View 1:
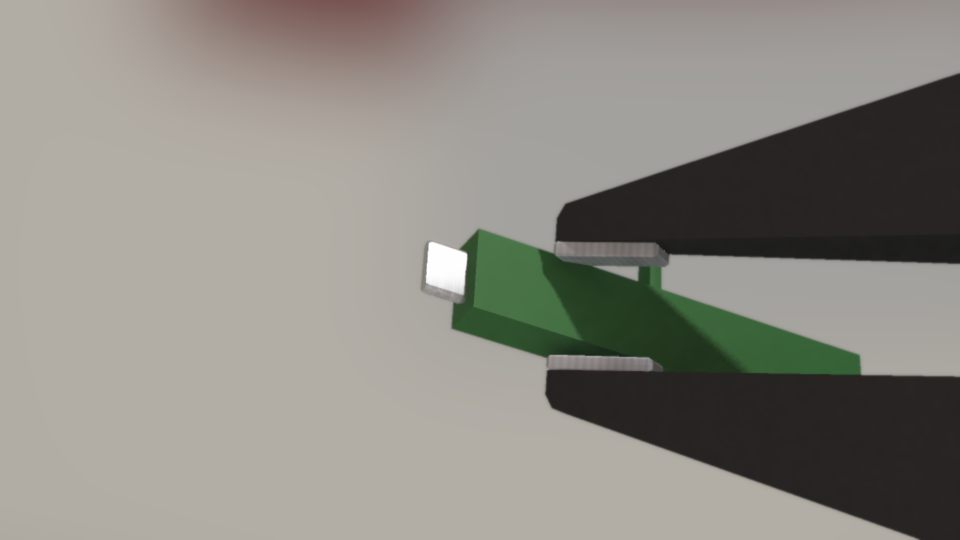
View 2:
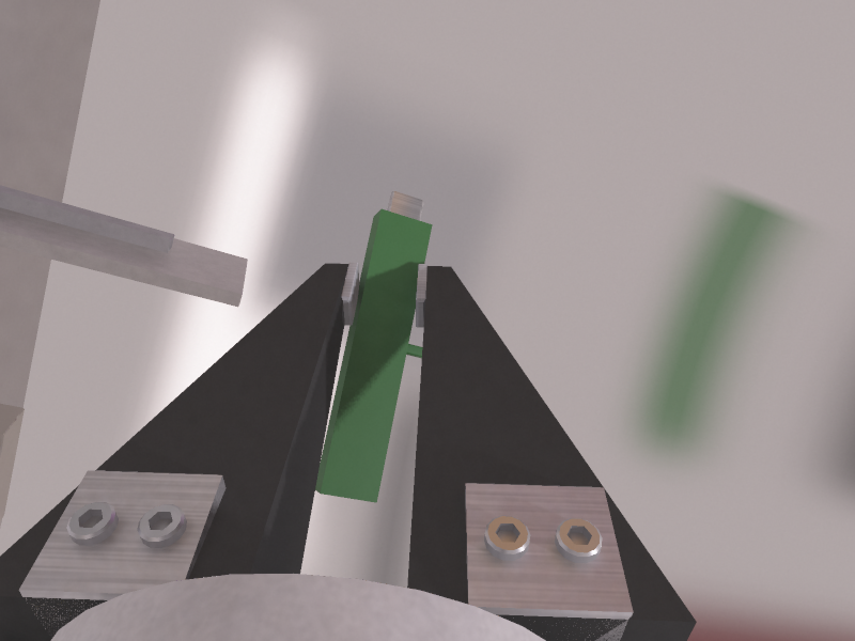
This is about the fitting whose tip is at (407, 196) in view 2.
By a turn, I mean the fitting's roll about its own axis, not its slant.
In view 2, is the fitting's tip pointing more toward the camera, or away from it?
Away

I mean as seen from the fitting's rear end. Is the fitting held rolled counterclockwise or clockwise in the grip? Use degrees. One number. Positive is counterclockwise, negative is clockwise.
-21
